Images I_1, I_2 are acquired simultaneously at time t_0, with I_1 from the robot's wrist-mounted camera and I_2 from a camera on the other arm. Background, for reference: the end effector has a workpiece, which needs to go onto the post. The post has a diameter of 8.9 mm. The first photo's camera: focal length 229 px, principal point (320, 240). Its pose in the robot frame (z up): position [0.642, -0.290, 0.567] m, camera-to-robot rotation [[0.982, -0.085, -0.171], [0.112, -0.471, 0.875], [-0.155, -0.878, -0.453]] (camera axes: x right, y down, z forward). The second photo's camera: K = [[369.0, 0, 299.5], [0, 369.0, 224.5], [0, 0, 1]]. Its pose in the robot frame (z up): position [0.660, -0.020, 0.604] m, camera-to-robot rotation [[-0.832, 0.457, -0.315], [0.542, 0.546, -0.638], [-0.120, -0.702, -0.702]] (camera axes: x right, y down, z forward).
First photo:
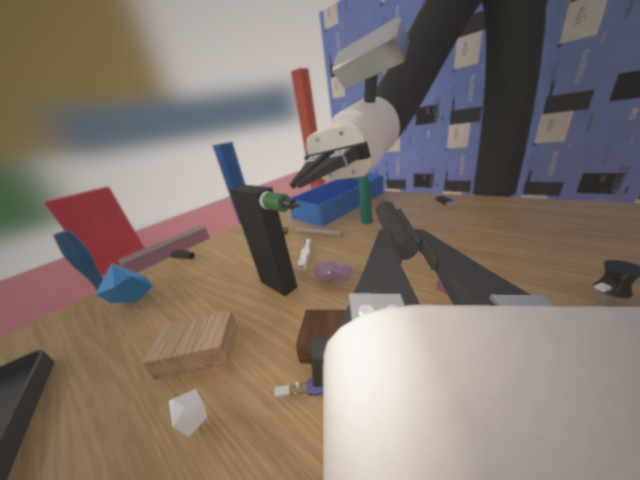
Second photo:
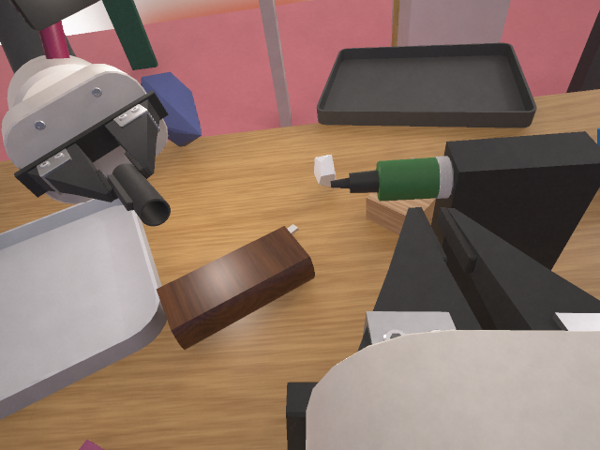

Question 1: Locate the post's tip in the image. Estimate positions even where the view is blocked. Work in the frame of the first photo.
(298, 205)

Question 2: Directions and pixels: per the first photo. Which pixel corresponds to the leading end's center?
(384, 209)

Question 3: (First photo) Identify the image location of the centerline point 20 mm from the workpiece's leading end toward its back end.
(392, 225)

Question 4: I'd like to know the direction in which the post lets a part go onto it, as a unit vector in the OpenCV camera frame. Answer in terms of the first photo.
[-0.73, -0.21, 0.65]

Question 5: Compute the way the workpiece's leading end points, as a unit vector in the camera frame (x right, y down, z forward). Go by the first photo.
[0.01, -0.55, 0.83]

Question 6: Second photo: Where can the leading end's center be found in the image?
(155, 212)

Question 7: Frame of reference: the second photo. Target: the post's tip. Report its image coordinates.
(330, 184)

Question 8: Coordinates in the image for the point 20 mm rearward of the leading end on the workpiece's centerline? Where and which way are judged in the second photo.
(140, 194)

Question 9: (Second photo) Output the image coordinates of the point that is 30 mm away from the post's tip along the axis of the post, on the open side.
(257, 188)

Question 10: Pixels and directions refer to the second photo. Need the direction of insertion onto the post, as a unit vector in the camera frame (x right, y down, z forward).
[0.99, -0.05, -0.12]

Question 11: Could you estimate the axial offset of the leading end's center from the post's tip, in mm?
69.7

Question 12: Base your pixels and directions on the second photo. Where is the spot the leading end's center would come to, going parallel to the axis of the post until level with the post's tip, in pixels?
(330, 203)

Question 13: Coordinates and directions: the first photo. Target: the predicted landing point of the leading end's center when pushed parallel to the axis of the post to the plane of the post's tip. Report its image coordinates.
(309, 199)

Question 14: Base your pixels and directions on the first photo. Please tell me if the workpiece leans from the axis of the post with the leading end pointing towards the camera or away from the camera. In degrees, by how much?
44° away

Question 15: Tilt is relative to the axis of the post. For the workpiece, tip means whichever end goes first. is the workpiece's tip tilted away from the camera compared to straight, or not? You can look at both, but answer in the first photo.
yes

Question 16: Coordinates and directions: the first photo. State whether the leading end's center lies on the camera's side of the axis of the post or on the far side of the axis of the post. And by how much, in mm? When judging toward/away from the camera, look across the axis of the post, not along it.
10.7 mm to the far side

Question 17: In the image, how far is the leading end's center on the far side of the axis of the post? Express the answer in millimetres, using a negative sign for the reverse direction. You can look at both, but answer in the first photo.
10.7

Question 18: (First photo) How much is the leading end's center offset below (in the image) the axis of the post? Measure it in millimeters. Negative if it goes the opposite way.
-6.0
